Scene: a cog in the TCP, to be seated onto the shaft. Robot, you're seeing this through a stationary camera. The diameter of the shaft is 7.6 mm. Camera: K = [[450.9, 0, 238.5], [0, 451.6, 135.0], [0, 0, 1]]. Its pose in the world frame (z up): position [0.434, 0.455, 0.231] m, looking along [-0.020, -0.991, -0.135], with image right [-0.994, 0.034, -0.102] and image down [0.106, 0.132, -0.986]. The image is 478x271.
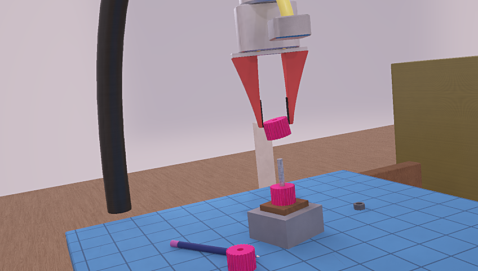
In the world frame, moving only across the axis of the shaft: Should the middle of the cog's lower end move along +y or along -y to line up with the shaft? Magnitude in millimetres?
Can't tell exactly from this view: somewhere between 7.0 mm -y and 19.0 mm +y. A closer look or another angle would help.
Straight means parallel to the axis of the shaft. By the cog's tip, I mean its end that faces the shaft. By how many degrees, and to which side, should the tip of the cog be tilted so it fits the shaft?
11° to the left
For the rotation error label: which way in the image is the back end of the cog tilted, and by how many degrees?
Left, 11°
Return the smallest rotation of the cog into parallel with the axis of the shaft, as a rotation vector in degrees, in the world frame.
[1, -11, 0]
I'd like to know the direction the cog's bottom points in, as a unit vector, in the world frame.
[-0.19, -0.02, -0.98]
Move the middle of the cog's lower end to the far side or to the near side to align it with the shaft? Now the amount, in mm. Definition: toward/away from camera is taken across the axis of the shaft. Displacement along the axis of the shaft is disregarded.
Hard to tell from this view: probably between 8.0 mm to the near side and 21.0 mm to the far side. I'd look again from closer, or from another side.
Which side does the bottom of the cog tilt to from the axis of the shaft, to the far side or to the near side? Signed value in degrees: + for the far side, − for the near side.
+2
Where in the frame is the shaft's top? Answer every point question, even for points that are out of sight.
(279, 158)
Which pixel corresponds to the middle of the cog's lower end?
(279, 136)
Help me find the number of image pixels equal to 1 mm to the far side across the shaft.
0.1
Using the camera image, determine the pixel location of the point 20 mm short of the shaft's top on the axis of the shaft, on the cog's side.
(278, 144)
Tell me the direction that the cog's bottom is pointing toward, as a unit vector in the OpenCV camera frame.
[0.29, 0.94, 0.16]
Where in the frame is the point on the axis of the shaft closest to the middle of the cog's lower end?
(277, 136)
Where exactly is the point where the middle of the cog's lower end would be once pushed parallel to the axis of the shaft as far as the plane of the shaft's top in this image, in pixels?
(281, 159)
